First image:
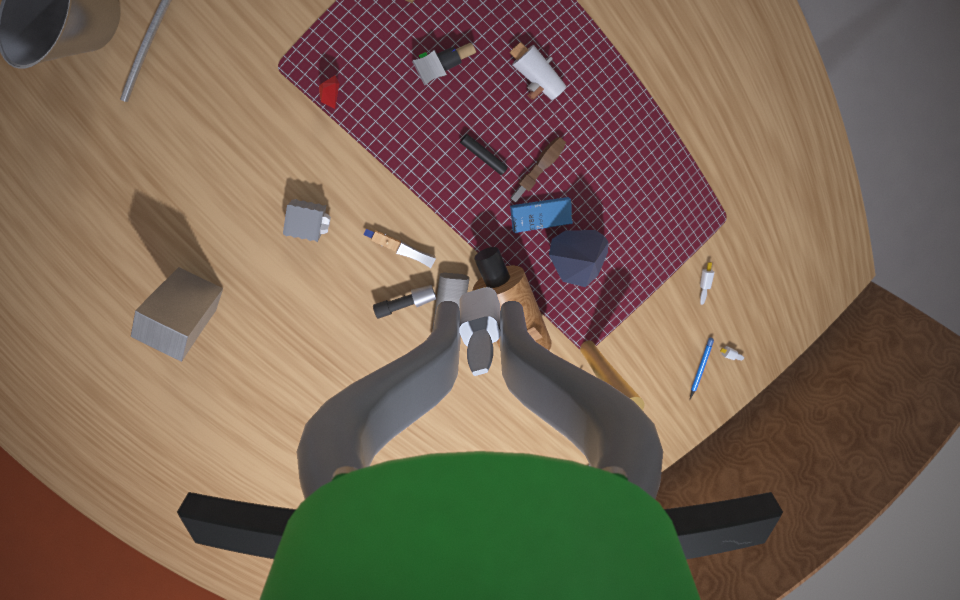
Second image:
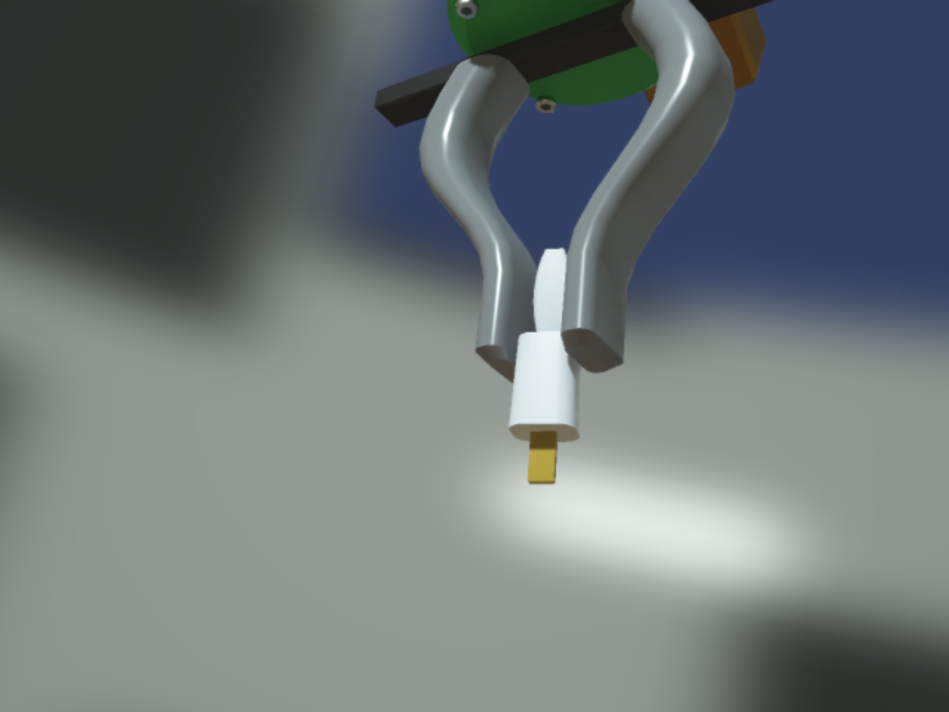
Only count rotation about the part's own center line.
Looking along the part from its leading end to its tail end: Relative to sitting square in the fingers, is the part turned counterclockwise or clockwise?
clockwise

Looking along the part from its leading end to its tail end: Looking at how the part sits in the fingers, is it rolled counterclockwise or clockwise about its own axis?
clockwise

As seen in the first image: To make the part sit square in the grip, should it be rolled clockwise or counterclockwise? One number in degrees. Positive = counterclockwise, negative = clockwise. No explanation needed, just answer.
-18

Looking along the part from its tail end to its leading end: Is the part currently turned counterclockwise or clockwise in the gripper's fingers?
counterclockwise
